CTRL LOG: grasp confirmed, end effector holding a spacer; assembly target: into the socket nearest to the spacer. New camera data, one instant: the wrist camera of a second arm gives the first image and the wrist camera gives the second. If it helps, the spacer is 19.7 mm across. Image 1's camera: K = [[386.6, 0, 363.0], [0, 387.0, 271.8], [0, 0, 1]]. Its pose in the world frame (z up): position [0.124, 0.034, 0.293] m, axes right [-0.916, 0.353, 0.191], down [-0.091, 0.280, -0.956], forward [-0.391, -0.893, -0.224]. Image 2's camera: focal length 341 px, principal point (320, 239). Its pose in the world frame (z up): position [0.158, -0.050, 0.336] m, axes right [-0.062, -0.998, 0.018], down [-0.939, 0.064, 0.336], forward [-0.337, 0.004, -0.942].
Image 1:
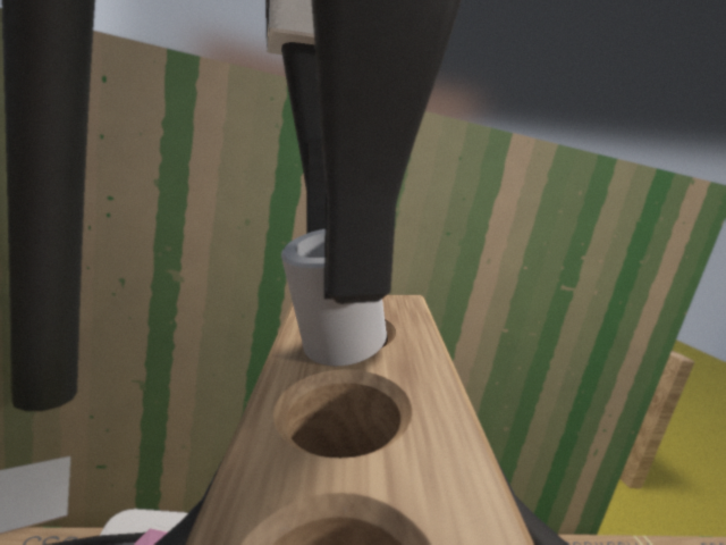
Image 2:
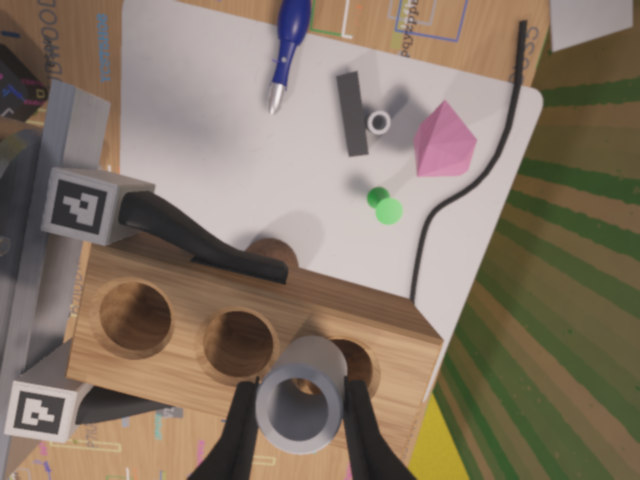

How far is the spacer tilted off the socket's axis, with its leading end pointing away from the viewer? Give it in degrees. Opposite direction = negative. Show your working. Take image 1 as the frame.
If it were straight, the spacer would be seen about 63° from end-on
It's seen about 54° from end-on
Its rear end leans 63 - 54 = 9° toward the viewer, so its leading end points away from the viewer
So: +9
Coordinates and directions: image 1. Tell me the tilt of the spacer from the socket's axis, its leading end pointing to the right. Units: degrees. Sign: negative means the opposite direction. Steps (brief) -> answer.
Leading end at (344, 337)
10 mm back along its center line: (338, 301)
If it were straight, that would be at (343, 297)
The difference has a component of 5.7 px to the left
At about 4.45 px/mm, that's 5.7 / 4.45 = 1.3 mm
Its rear end leans asin(1.3 / 10) = 7° that way, so its leading end points to the right
So: +7
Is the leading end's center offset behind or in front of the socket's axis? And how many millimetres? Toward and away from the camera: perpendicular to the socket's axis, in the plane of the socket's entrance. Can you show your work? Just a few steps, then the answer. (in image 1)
Image 1: leading end at (344, 337), socket at (347, 330)
Image 2: leading end at (312, 370), socket at (338, 375)
Let g be the gap along the axis, d the offset away from image 1's camera, and s the offset to the right in image 1
s ≈ -0.8 mm
In image 1 it looks -1.6 mm out along the axis: 0.9 g + 0.44 d = -1.6
In image 2 it looks -7.2 mm across the axis (right is positive): 0.94 d - 0.35 s = -7.2
Solving: g = 2.1 mm, d = -8.0 mm
So: 8.0 mm in front
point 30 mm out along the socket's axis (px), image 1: (346, 213)
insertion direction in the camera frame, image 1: [0.00, 0.95, 0.30]
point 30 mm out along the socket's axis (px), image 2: (347, 452)
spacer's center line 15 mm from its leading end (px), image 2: (304, 392)
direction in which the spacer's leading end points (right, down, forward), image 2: [0.12, 0.03, 0.99]
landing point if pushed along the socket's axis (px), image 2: (312, 366)
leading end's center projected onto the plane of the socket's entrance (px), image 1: (344, 345)
